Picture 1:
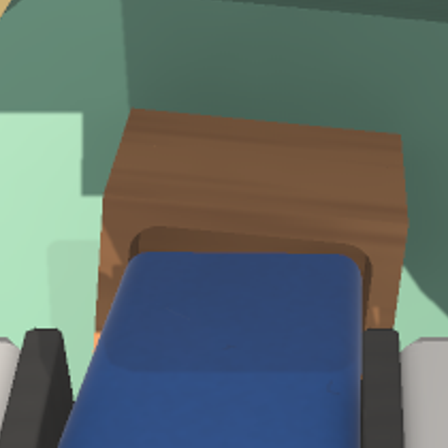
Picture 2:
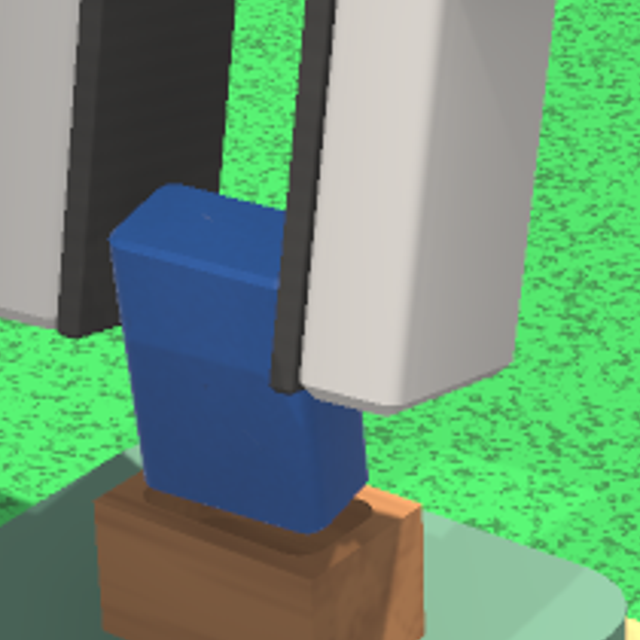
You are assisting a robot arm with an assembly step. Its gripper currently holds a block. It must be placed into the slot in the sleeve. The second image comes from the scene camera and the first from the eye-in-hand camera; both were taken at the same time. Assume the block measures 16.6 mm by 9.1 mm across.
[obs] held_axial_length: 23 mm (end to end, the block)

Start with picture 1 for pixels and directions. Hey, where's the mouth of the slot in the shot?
(247, 294)
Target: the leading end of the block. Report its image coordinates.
(244, 309)
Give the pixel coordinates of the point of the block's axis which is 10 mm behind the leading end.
(228, 395)
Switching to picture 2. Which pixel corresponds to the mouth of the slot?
(257, 502)
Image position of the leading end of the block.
(256, 483)
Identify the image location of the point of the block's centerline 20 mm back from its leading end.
(229, 269)
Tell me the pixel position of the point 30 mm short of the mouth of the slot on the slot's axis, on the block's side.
(241, 149)
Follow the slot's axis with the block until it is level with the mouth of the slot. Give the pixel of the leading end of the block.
(257, 503)
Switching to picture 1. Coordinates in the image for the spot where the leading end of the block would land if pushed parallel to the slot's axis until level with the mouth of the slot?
(245, 293)
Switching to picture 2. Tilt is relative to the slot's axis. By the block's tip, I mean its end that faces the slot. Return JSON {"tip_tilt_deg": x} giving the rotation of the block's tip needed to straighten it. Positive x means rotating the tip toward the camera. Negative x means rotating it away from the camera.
{"tip_tilt_deg": 7}
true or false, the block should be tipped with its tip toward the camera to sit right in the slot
true
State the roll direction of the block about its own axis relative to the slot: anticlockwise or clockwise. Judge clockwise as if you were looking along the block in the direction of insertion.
anticlockwise
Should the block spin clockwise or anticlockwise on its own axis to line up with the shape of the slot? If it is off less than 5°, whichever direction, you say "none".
clockwise
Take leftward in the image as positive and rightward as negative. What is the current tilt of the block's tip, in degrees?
-4°
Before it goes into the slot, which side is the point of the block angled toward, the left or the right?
It's angled toward the right.
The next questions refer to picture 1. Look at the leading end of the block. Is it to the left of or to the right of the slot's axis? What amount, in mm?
0 mm
